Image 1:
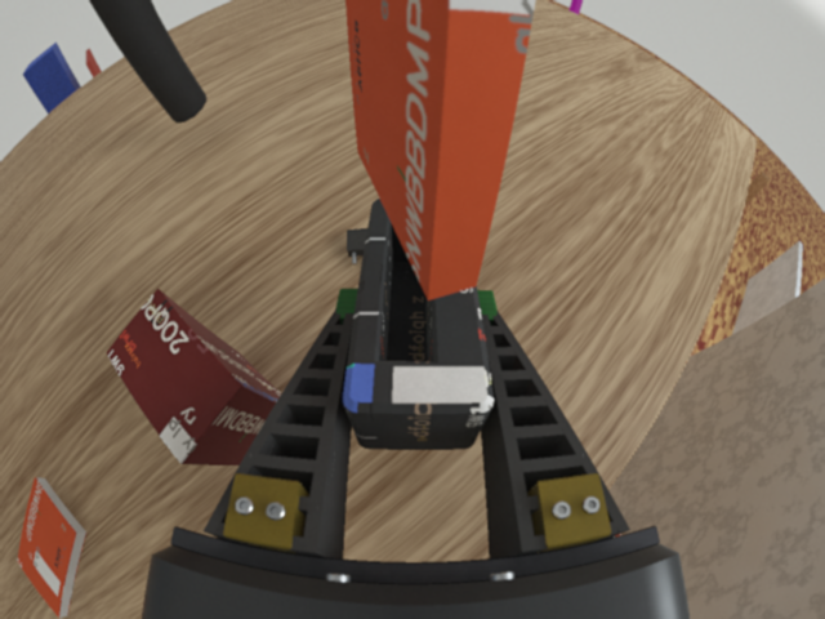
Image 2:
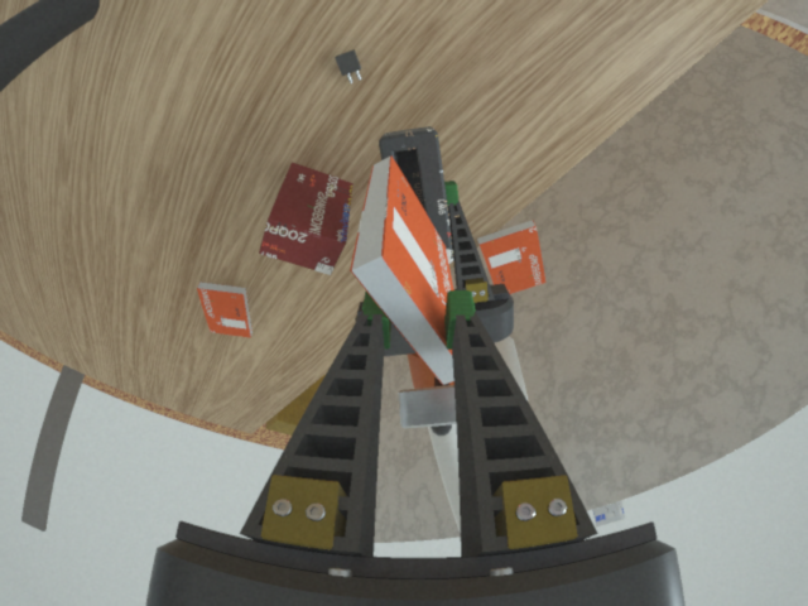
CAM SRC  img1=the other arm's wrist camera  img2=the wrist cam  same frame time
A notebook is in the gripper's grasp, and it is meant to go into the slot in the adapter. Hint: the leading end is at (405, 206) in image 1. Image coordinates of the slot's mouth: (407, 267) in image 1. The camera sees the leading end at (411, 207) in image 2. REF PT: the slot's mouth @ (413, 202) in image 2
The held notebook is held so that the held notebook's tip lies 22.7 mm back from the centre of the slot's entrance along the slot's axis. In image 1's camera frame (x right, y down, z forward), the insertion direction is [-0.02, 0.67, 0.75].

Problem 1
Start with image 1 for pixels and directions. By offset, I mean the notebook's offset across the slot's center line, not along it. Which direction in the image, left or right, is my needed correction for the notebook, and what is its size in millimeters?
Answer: Right, 1.0 mm
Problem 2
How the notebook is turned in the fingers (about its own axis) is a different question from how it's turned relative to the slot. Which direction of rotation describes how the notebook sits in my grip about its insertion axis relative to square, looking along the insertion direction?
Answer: Counterclockwise
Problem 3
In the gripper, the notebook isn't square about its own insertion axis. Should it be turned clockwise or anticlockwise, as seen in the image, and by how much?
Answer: clockwise, 28.7°
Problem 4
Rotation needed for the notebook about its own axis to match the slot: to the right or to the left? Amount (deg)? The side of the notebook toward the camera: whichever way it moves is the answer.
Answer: left, 20.1°
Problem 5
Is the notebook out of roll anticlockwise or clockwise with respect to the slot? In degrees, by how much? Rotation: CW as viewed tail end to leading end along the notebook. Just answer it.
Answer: anticlockwise, 20.1°
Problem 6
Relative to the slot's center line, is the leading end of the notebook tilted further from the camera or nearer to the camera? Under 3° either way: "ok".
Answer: further
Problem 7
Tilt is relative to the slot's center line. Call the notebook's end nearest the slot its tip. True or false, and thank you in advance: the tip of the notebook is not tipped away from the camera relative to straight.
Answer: False
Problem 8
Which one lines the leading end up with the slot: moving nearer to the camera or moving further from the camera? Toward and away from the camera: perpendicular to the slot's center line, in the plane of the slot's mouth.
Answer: nearer
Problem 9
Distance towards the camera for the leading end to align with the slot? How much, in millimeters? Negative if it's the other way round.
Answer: 3.4
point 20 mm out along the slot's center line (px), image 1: (408, 220)
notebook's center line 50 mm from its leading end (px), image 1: (405, 47)
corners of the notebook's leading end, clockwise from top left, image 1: (360, 154), (388, 149), (471, 288), (430, 300)
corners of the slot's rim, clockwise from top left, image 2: (393, 152), (416, 148), (430, 248), (410, 251)
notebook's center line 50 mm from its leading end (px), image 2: (413, 248)
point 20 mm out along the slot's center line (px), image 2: (413, 211)
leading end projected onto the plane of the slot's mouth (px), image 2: (411, 197)
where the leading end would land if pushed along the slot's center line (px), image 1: (405, 261)
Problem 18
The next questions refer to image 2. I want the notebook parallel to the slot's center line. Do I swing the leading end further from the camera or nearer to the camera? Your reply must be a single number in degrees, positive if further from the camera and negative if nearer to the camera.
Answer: 7.4
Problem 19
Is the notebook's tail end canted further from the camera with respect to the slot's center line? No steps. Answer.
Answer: yes
